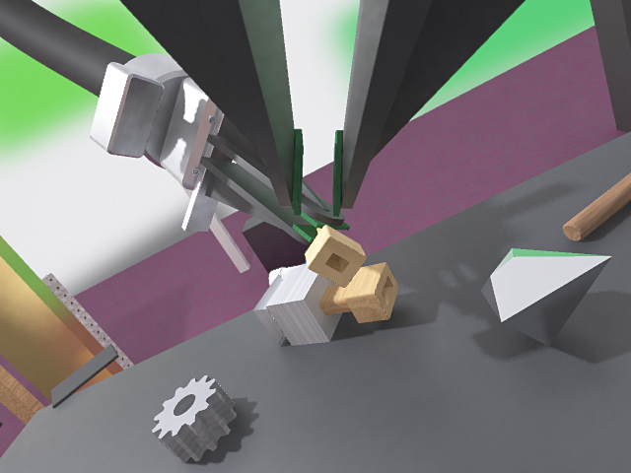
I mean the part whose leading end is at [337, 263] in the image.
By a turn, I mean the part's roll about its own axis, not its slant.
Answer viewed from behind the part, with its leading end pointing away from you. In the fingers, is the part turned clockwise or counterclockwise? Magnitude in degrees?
counterclockwise, 10 degrees
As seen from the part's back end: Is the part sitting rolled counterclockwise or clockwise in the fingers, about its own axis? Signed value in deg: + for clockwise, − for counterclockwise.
-10
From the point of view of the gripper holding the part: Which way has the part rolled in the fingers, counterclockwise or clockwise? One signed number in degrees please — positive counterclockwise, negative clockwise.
10
